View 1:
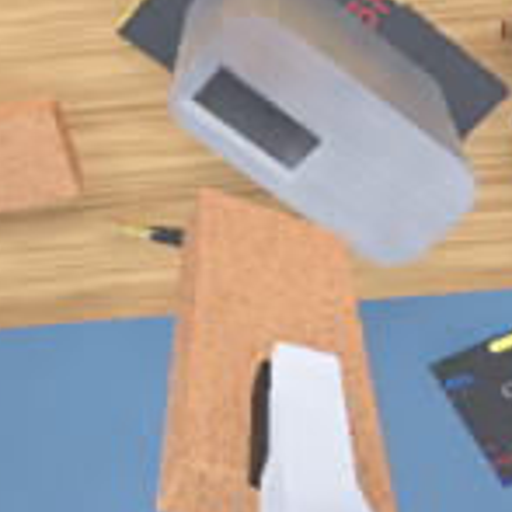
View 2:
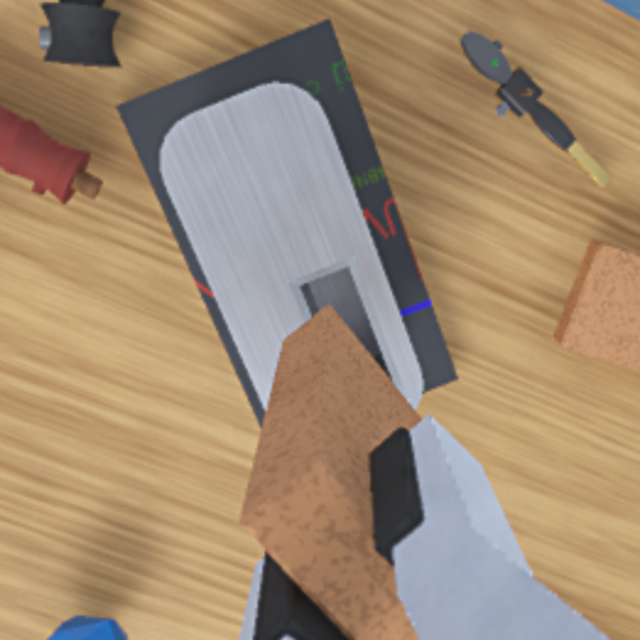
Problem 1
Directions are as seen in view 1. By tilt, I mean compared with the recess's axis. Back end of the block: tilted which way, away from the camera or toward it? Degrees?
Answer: Toward the camera, 2.8°
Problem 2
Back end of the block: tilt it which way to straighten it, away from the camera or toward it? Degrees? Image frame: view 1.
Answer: Away from the camera, 2.8°
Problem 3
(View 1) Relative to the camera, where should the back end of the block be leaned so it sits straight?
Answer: Away from the camera
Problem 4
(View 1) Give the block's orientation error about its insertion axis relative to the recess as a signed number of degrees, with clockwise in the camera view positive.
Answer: -17.2°
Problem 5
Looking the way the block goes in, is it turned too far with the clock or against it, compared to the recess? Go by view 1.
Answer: Against it
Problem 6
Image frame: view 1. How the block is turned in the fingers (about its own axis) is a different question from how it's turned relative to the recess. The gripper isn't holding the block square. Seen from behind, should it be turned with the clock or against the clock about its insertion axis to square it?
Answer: It should be turned against the clock.
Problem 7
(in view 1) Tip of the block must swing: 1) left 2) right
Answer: 2
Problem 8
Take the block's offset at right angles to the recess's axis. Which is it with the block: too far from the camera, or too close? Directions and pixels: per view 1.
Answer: Too far from the camera, 1.6 mm.
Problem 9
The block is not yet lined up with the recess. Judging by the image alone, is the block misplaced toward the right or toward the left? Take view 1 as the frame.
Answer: Toward the right
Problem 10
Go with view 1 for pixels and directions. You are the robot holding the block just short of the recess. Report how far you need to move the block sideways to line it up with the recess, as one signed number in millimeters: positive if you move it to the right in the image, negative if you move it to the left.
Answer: -1.8 mm
